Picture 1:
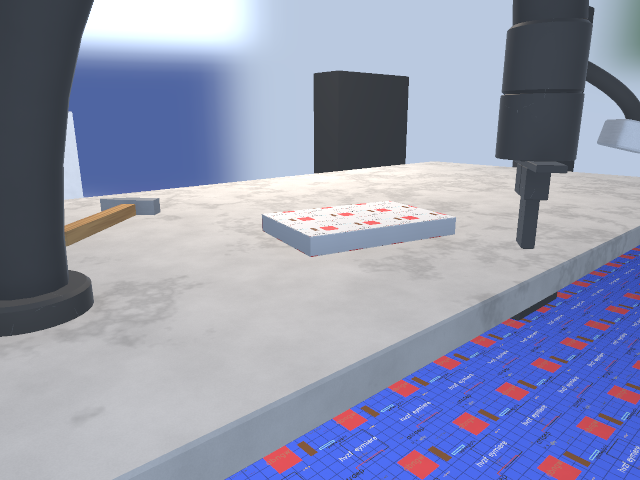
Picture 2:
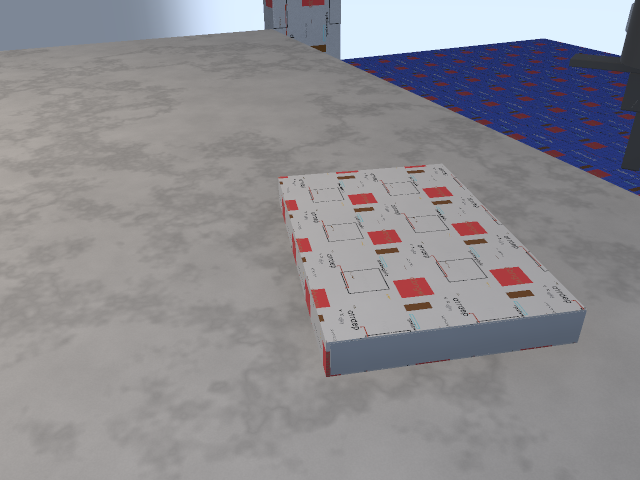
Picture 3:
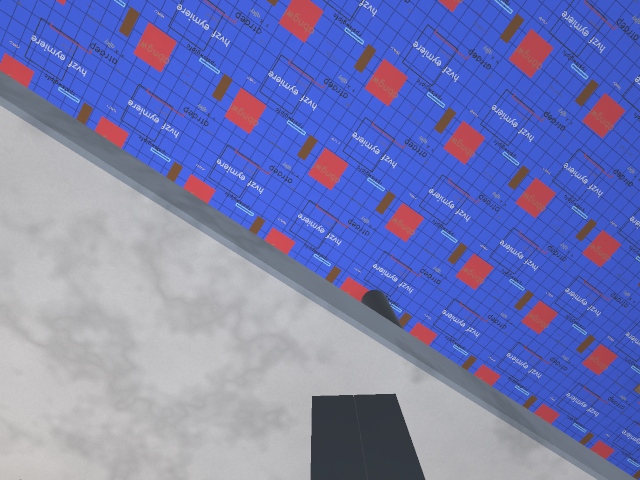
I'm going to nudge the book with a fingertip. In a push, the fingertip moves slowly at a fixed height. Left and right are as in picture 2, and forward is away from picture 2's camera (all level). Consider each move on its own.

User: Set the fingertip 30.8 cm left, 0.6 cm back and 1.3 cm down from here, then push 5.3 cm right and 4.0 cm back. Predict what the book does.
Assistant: It slides, and turns clockwise by about 15° (seen from above).

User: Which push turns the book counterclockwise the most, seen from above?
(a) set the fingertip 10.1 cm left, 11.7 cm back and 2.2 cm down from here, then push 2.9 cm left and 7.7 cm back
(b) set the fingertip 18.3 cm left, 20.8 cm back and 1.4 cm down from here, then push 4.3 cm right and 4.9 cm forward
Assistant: (b)

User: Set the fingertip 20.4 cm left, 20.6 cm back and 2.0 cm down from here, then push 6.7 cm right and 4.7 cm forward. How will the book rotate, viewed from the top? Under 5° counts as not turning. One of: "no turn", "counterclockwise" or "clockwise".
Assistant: counterclockwise

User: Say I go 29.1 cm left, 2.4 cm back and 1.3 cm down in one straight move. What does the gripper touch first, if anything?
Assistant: The book

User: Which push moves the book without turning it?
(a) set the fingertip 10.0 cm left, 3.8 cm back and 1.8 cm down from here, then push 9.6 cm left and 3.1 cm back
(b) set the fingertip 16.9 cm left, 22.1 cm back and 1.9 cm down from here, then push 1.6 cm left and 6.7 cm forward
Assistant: (b)

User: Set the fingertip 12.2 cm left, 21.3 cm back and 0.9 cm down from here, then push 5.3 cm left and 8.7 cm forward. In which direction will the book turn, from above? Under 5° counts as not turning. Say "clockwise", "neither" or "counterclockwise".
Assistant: neither

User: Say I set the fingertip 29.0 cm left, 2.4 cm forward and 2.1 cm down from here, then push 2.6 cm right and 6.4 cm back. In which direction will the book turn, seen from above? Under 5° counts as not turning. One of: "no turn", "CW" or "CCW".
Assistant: CCW

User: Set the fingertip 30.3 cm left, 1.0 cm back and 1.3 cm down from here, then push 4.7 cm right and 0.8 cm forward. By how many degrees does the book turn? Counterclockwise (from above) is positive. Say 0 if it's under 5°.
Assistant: -15

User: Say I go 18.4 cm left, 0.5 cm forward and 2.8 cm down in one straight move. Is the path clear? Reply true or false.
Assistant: false
